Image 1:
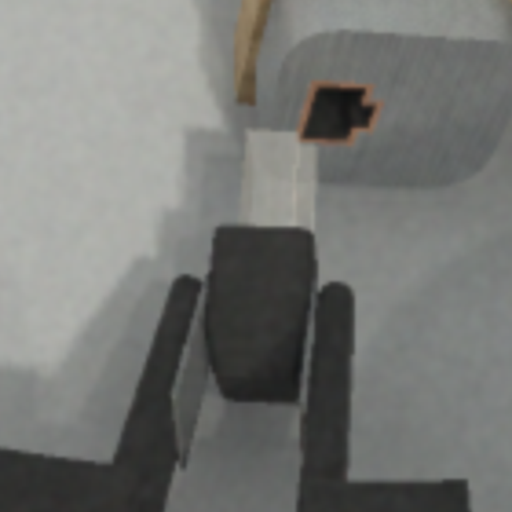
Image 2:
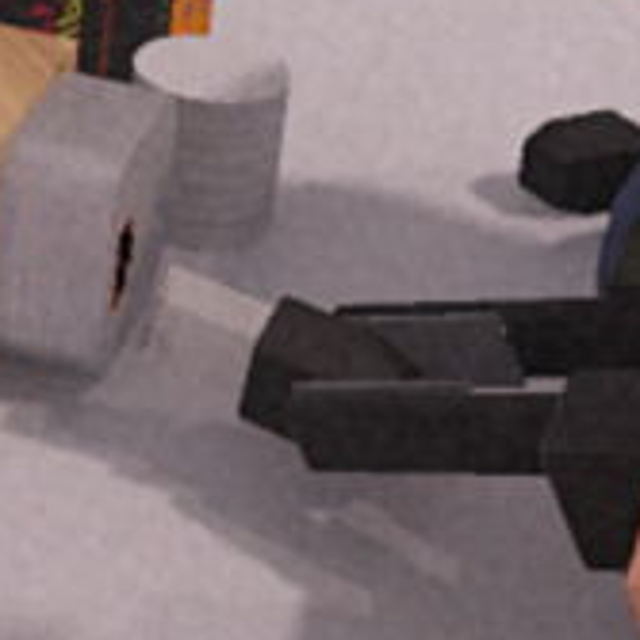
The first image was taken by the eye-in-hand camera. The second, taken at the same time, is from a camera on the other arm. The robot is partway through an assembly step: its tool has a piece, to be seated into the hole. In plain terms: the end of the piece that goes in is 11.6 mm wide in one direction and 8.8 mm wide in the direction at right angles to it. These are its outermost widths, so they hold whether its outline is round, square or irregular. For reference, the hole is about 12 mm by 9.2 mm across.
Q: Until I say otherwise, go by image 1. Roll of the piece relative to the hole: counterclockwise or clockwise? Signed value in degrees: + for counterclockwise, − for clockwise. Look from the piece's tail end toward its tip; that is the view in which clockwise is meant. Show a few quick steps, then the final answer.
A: Across its tip, its midline runs from (243, 150) to (308, 152)
Matched to the hole, that would run from (243, 146) to (307, 156)
So it's rolled about 14° counterclockwise
=> 14

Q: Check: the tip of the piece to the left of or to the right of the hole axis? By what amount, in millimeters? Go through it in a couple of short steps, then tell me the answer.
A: Tip at (275, 151), hole at (333, 113)
Gap along the axis ≈ 7.2 mm
Pushed straight in, it lands at (273, 112)
Its miss has a component of 59.7 px left
Scale that way ≈ 7.12 px/mm
Offset = 59.7 / 7.12 = 8.4 mm
=> Left, 8.4 mm

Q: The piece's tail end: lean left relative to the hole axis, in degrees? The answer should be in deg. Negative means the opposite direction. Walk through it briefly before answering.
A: Tip at (275, 151)
30 mm back along its center line: (259, 353)
If it were straight, that would be at (289, 341)
The difference has a component of 31.7 px left
At about 8.48 px/mm, that's 31.7 / 8.48 = 3.7 mm
Its tail end leans asin(3.7 / 30) = 7° that way, so its tip points right
=> 7

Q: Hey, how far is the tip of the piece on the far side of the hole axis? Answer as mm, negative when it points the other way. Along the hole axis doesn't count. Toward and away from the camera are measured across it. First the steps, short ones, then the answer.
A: Image 1: tip at (275, 151), hole at (333, 113)
Image 2: tip at (155, 309), hole at (121, 263)
Let g be the gap along the axis, d the offset away from image 1's camera, and s the offset to the right in image 1
s ≈ -8.4 mm
In image 1 it looks 4.5 mm out along the axis: 0.77 g + 0.64 d + 0.02 s = 4.5
In image 2 it looks 4.9 mm across the axis (down is positive): 0.72 d - 0.7 s = 4.9
Solving: g = 7.2 mm, d = -1.4 mm
=> -1.4

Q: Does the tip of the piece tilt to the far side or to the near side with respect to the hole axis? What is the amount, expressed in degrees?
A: Near side, 7°

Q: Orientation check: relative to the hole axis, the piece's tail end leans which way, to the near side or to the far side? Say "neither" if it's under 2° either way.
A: Far side
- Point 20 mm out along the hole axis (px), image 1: (346, 227)
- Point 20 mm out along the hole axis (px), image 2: (263, 296)
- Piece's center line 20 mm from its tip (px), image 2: (294, 370)
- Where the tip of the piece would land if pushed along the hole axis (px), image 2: (104, 296)

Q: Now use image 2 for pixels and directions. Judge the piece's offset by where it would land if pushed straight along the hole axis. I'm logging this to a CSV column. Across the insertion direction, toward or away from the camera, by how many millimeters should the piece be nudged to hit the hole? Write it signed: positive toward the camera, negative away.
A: -6.9

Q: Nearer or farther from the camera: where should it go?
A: farther
